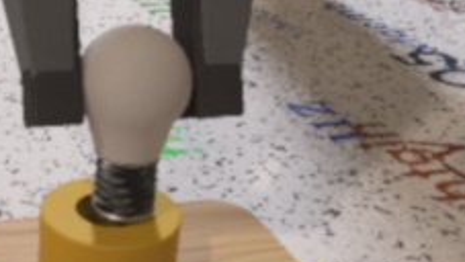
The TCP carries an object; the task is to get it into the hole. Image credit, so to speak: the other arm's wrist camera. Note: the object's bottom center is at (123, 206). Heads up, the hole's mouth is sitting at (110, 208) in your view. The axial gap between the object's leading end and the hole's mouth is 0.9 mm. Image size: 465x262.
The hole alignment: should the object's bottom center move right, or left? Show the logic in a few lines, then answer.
Bottom at (123, 206), hole at (110, 208)
Gap along the axis ≈ 0.9 mm
Pushed straight in, it lands at (122, 211)
Its miss has a component of 12.4 px right
Scale that way ≈ 5.38 px/mm
Offset = 12.4 / 5.38 = 2.3 mm
Answer: Left

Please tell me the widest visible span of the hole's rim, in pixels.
71 px

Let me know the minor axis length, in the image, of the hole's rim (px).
36 px

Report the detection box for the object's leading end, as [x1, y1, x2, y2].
[92, 191, 154, 223]

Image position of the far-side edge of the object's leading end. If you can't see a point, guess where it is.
(123, 191)

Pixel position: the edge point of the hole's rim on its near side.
(108, 227)

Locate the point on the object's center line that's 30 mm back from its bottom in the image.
(135, 53)

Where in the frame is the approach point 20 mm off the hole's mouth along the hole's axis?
(117, 110)

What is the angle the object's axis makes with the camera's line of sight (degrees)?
60°

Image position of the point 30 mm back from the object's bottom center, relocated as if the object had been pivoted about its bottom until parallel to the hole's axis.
(135, 53)
